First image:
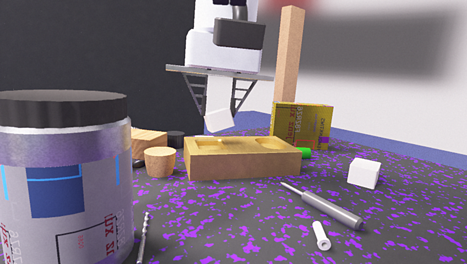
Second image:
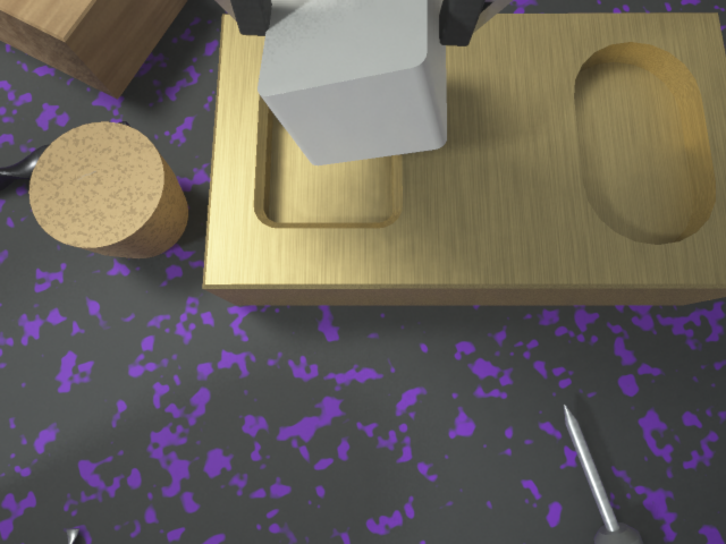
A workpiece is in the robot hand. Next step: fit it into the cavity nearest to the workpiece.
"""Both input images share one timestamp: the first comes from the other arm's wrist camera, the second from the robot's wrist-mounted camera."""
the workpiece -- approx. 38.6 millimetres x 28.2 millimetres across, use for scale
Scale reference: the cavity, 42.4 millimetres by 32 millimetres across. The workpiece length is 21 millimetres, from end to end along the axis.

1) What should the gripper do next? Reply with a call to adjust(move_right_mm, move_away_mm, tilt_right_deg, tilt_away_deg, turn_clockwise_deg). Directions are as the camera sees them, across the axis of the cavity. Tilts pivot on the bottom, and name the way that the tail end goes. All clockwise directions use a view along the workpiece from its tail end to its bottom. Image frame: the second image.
adjust(-11.8, -2.8, 17, -9, -1)
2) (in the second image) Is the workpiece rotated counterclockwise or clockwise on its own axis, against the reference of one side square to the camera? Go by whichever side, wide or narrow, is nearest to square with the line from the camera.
Clockwise
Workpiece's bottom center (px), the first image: [220, 127]
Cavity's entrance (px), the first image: [211, 144]
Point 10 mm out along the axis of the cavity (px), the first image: [211, 136]
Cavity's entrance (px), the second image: [329, 138]
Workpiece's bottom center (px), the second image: [378, 78]
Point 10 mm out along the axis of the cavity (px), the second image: [325, 117]
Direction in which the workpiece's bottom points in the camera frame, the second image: [0.30, 0.33, 0.89]
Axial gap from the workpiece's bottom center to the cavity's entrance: 19.4 mm
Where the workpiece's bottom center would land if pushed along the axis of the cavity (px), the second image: [375, 126]
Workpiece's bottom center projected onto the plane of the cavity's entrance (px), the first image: [219, 143]
